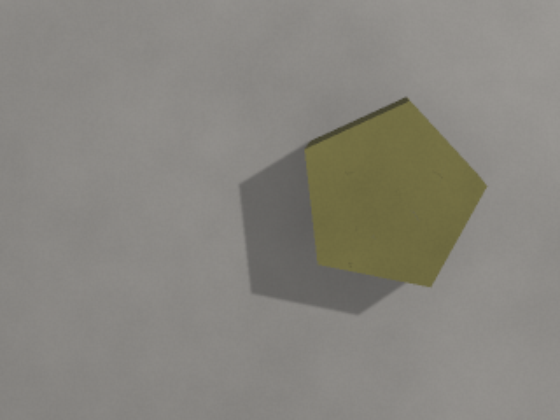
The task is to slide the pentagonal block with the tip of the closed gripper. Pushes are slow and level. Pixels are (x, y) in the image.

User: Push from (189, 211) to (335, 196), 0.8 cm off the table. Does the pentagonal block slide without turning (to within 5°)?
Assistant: Yes.
